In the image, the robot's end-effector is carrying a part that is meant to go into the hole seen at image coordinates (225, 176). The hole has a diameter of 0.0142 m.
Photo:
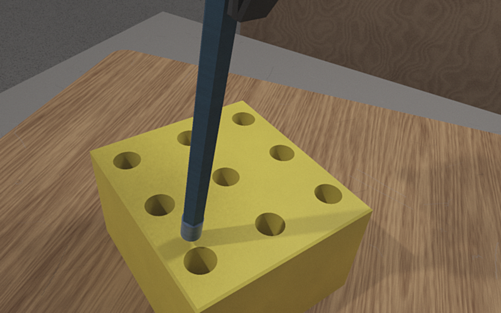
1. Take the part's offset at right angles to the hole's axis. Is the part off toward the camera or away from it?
toward
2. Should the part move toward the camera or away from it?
away
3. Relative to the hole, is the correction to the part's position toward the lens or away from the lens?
Away from the lens
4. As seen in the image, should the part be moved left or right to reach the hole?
Right
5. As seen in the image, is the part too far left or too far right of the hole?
Too far left
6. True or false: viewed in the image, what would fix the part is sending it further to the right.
True
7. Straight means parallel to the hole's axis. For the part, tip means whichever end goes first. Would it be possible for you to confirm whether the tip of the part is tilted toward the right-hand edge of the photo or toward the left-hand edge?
It is tilted toward the left-hand edge.
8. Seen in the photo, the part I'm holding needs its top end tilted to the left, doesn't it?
Yes
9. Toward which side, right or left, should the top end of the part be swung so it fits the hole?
left
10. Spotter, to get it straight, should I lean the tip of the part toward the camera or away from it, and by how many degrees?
Toward the camera, 9°
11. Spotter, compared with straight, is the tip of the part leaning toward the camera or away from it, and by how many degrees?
Away from the camera, 9°
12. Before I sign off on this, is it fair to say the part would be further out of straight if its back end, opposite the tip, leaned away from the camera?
No
